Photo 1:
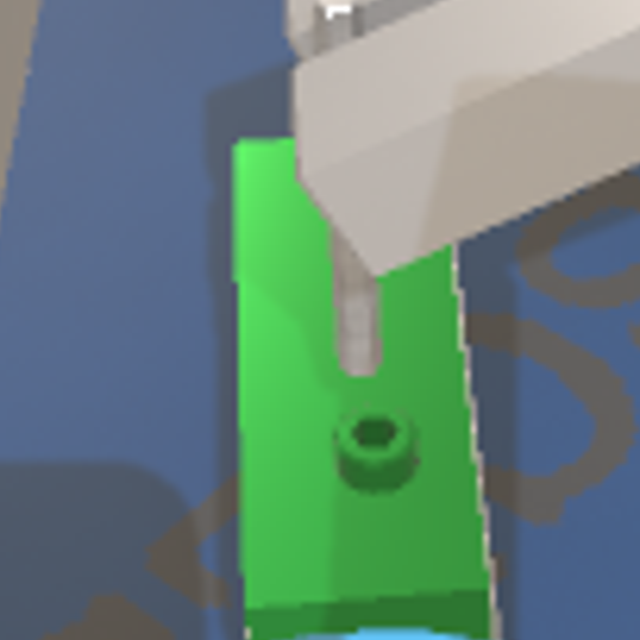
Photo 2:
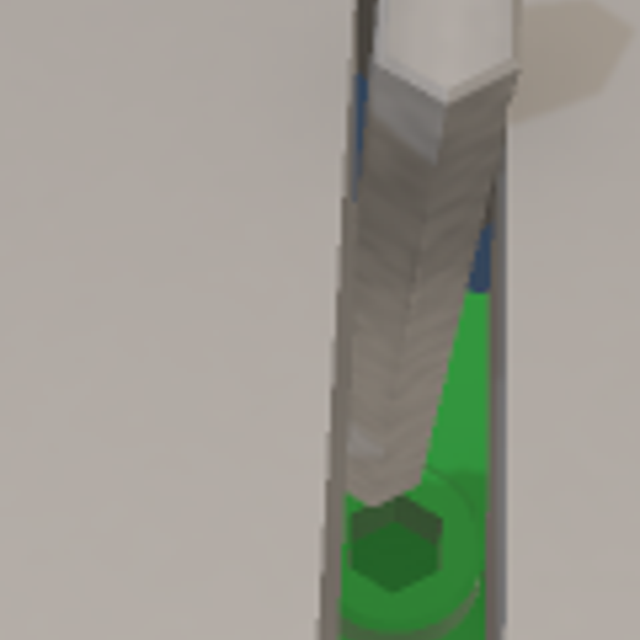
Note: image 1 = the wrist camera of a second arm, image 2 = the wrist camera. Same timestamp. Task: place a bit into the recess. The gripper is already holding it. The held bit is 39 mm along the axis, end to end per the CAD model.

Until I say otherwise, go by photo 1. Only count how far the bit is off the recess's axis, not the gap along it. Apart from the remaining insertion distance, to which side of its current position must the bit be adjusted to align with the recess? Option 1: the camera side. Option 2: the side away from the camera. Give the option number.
2
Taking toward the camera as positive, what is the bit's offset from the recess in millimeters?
0.9 mm
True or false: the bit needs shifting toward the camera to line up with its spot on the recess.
False
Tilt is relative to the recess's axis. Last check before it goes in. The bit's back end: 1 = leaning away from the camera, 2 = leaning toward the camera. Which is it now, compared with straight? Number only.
1
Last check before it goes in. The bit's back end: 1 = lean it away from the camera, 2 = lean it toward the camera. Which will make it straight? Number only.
2
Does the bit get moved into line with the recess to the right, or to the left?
right
